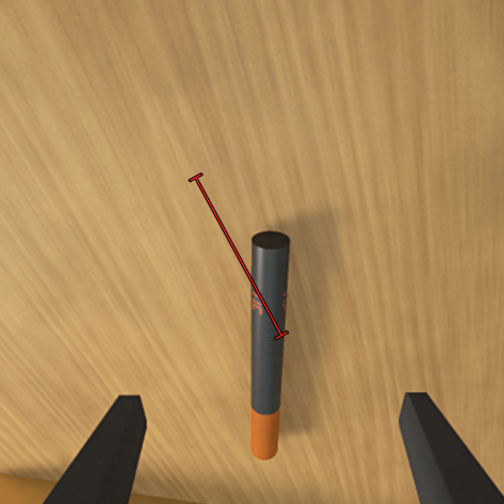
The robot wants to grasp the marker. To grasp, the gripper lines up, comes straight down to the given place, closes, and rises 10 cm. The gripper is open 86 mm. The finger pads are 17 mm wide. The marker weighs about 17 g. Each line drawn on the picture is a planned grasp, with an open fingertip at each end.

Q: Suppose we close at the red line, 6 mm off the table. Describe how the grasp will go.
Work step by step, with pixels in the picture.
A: Open fingertips: (195, 177) and (281, 335)
Way in: a finger hits the marker at (268, 353).
Answer: A finger hits the marker on the way in.
